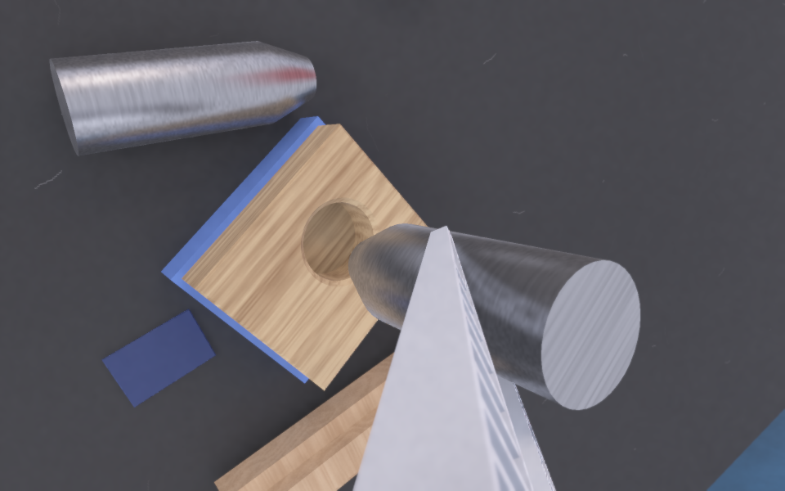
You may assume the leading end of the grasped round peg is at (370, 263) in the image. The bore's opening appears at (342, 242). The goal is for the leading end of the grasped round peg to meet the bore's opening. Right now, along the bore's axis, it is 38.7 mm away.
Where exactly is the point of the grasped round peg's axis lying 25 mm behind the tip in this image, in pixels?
(412, 277)

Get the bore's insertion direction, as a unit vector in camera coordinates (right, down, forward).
[-0.55, -0.14, 0.82]

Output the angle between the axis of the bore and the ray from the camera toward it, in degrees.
29

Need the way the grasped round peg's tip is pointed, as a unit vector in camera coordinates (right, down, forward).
[-0.55, -0.14, 0.82]

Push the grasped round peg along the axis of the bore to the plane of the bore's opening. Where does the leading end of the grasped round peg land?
(320, 247)

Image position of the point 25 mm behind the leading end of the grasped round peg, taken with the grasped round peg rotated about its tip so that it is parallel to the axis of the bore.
(412, 277)

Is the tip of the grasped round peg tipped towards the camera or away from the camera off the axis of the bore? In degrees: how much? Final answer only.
0°

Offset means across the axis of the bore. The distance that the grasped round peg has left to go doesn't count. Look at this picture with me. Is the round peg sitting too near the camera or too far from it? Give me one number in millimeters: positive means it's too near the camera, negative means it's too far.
+8.8 mm

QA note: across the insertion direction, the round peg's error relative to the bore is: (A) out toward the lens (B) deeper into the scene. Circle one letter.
A

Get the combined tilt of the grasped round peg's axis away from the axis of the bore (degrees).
0
